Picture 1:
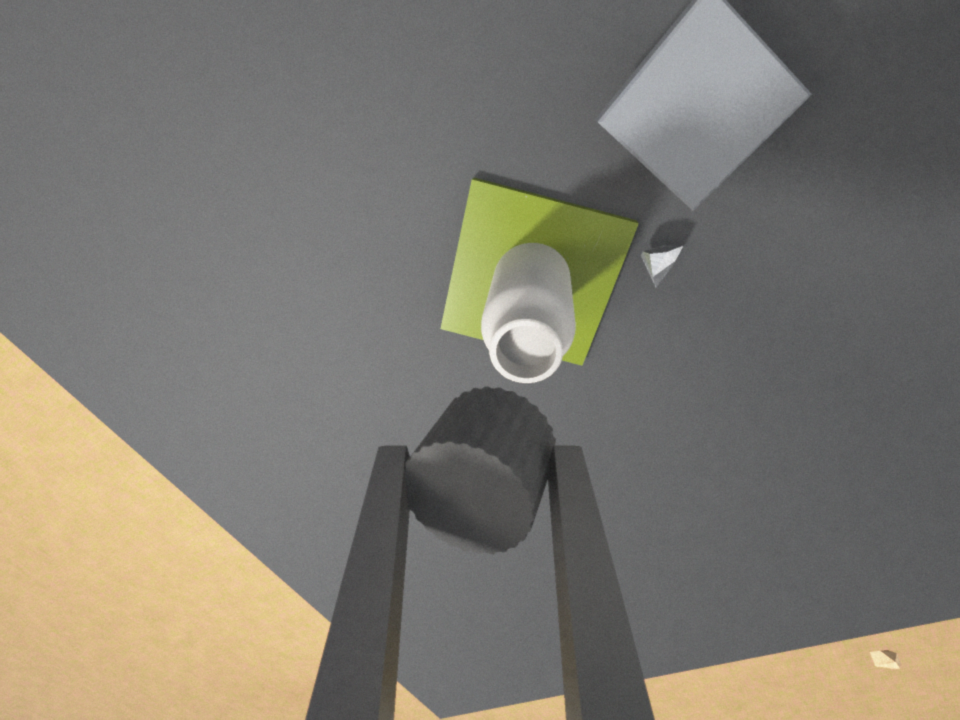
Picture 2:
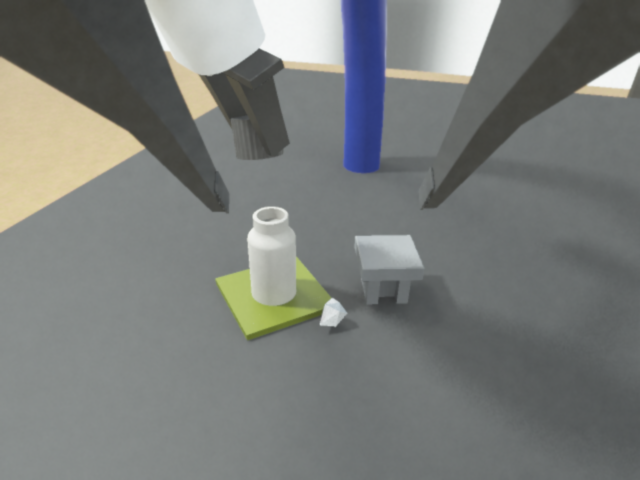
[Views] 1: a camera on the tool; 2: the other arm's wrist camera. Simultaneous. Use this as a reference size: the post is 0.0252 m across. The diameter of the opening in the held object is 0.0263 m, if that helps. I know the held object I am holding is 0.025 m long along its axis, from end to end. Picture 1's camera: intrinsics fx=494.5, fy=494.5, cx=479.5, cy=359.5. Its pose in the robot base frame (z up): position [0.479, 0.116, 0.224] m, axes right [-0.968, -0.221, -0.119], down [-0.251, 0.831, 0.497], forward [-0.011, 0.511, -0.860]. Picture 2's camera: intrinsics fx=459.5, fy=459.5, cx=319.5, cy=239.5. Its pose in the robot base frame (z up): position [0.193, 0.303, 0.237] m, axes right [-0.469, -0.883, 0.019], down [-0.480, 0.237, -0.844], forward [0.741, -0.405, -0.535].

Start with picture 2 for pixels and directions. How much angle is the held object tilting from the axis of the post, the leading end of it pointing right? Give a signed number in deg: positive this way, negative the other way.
4.4

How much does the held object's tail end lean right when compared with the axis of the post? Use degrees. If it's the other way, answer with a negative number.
-4.4

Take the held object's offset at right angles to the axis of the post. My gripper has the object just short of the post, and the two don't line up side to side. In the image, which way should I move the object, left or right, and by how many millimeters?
Right, 5.1 mm

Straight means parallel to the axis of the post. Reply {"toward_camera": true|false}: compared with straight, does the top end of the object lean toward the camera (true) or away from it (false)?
{"toward_camera": false}

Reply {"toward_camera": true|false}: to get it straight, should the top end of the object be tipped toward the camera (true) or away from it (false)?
{"toward_camera": true}

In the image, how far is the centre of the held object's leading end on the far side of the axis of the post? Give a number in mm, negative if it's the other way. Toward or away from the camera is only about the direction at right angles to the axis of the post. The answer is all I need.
3.5
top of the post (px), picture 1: [525, 352]
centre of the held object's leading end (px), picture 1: [497, 438]
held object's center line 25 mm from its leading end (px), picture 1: [465, 500]
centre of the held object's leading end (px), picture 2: [260, 155]
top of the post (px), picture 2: [270, 215]
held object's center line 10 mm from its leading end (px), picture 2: [258, 140]
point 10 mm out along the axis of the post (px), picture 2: [270, 202]
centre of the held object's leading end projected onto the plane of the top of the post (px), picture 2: [263, 212]
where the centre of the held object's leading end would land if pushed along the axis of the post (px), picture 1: [508, 357]

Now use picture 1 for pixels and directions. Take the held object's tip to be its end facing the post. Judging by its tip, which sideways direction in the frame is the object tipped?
Right
